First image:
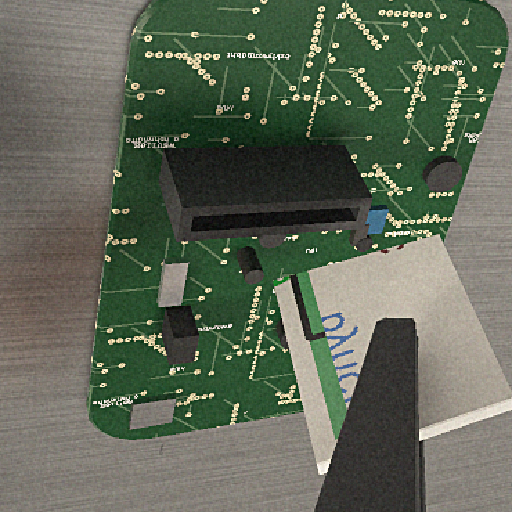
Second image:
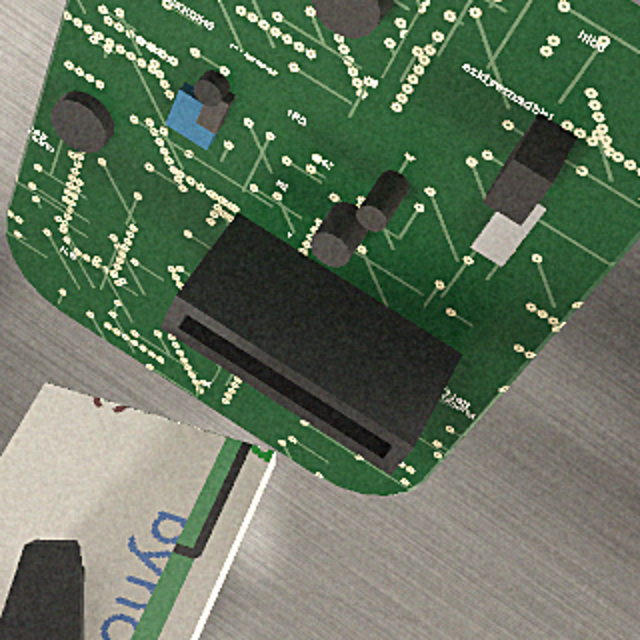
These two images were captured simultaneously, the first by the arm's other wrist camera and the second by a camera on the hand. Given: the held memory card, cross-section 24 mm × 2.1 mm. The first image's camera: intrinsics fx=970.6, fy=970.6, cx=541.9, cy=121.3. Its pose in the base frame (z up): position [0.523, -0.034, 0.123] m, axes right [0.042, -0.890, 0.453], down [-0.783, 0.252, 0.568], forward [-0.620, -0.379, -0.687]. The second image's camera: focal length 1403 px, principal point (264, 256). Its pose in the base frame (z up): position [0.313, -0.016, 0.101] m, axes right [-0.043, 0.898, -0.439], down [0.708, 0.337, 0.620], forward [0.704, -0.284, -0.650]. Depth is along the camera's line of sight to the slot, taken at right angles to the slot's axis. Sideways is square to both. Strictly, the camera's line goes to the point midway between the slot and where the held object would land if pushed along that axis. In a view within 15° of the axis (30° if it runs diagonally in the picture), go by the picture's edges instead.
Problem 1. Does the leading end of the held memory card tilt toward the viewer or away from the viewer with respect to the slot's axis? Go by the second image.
toward
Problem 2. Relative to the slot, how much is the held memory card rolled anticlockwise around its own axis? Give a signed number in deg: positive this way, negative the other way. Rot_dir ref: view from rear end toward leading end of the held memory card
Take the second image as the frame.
20
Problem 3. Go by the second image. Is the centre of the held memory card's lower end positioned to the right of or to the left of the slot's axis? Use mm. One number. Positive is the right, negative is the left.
-8
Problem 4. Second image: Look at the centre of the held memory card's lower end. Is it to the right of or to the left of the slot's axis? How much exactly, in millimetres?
left, 8 mm
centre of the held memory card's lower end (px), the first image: (358, 261)
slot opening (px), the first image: (279, 218)
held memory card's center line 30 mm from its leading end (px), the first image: (415, 423)
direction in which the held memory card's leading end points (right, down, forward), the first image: [-0.37, -0.54, 0.76]
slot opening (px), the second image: (284, 386)
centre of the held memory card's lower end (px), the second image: (158, 421)
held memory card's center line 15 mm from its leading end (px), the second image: (92, 549)
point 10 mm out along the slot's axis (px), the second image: (239, 457)
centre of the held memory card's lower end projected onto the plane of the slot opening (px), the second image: (212, 345)
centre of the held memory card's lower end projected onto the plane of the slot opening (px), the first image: (334, 212)
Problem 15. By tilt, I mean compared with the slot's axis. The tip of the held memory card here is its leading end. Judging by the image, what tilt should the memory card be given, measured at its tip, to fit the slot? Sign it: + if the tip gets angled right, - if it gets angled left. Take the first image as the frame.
-5°
